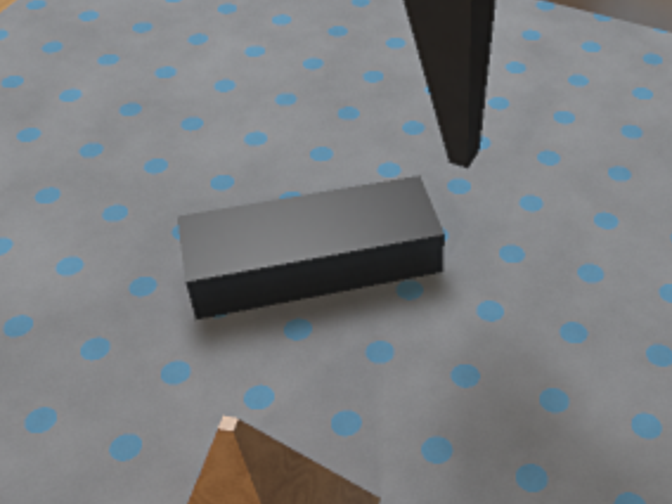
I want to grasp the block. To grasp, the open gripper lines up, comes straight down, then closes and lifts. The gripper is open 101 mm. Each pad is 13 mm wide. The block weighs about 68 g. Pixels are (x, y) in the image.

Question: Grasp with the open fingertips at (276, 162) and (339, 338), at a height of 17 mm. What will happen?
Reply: It's held firmly, and lifts cleanly.
